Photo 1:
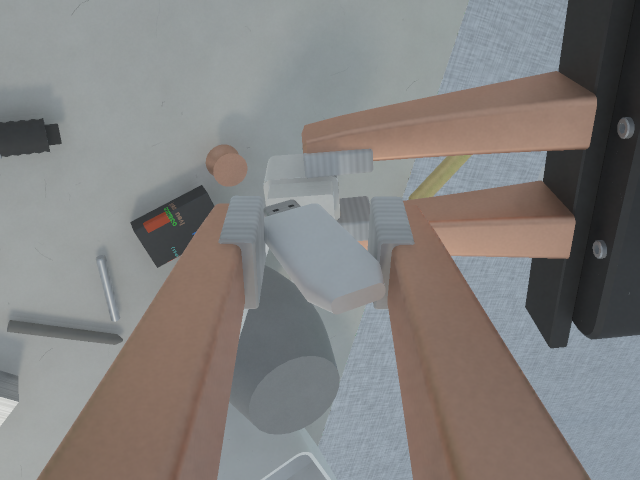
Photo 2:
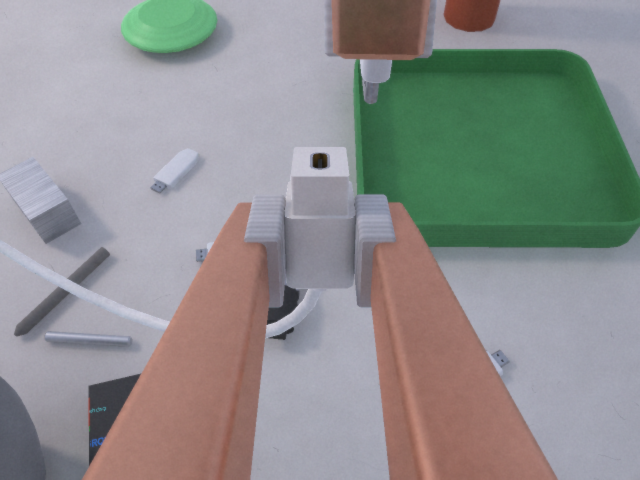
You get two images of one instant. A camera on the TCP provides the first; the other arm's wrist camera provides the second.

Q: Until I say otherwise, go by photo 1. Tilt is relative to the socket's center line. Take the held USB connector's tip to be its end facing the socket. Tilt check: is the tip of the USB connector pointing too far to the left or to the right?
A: left

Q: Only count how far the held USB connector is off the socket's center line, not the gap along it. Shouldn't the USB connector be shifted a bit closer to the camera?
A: No

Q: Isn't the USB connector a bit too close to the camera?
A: Yes

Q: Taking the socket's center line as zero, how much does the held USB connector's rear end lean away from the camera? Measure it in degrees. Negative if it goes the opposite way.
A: -6

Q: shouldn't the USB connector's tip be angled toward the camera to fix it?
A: yes

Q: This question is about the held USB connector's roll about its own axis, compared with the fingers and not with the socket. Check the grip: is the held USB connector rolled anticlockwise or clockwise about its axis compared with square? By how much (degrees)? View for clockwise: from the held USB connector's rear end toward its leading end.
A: anticlockwise, 7°

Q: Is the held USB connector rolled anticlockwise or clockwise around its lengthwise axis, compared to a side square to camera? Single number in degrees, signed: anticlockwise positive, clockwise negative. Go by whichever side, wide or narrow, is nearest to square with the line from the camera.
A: -28
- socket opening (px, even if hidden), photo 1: (301, 215)
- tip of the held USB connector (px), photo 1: (279, 207)
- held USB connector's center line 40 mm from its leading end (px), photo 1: (358, 297)
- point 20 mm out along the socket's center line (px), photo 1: (299, 258)
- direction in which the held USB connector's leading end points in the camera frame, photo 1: [-0.39, -0.43, 0.81]
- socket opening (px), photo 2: (319, 160)
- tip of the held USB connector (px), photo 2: (369, 91)
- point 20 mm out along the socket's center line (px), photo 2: (319, 57)
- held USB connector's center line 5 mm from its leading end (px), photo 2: (371, 69)
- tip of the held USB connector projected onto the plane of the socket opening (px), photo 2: (366, 154)
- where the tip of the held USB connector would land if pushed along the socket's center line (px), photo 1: (282, 182)
